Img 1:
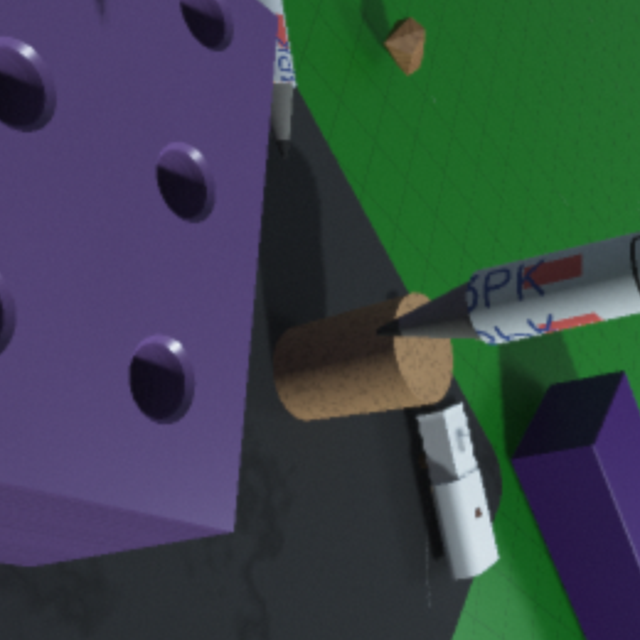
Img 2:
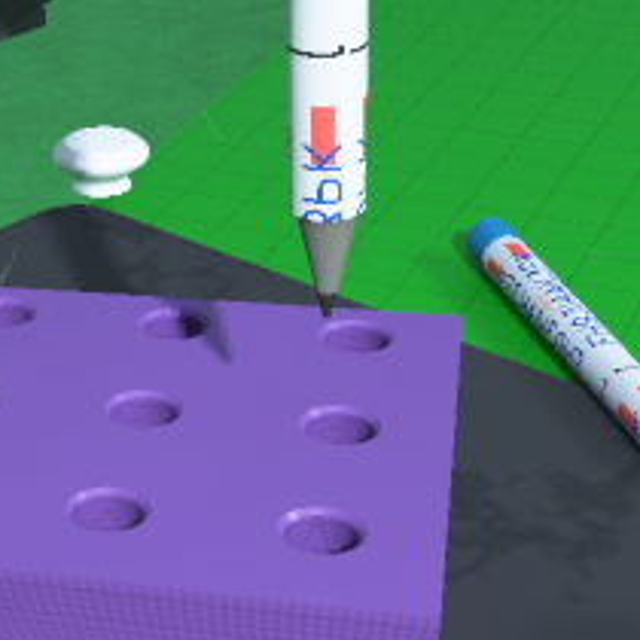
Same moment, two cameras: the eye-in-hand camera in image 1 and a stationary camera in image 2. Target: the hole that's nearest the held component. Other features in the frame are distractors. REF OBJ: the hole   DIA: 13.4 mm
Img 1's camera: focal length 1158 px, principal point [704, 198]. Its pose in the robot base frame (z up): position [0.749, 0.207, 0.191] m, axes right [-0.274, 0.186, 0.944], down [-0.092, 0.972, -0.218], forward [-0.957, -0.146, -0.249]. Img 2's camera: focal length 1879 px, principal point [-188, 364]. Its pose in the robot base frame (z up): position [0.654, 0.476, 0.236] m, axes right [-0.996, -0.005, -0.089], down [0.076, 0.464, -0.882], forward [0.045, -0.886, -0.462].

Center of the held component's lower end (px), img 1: [378, 332]
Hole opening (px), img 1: [163, 379]
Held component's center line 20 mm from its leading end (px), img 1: [486, 307]
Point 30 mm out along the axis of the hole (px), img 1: [312, 347]
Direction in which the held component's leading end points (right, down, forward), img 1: [-0.93, 0.23, 0.28]
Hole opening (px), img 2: [321, 530]
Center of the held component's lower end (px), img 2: [326, 316]
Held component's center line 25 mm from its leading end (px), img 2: [327, 178]
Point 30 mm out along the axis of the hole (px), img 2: [327, 383]
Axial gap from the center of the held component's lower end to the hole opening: 42.9 mm
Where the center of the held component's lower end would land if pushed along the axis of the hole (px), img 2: [317, 530]
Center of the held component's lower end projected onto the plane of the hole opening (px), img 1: [160, 379]
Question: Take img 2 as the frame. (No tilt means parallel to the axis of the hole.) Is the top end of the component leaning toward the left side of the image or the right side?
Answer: Left side
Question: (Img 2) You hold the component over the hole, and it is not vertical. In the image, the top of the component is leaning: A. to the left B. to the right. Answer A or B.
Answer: A
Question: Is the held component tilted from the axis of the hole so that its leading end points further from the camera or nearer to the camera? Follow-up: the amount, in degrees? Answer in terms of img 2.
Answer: 0.0°
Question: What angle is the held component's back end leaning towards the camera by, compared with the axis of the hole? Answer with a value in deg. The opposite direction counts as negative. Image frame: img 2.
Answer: 0.0
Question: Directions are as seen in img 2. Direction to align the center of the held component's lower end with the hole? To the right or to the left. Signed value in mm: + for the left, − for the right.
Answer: -0.6
